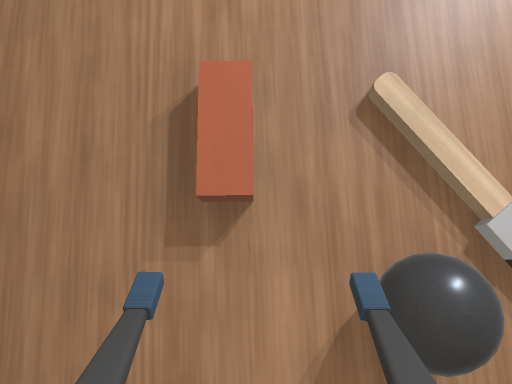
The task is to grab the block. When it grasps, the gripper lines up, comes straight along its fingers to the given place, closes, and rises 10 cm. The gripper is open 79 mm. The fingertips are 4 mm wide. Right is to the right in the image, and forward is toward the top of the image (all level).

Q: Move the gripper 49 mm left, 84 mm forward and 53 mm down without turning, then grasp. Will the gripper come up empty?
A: Yes.

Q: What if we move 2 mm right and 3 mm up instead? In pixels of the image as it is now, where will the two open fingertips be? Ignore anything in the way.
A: (167, 277) and (357, 278)
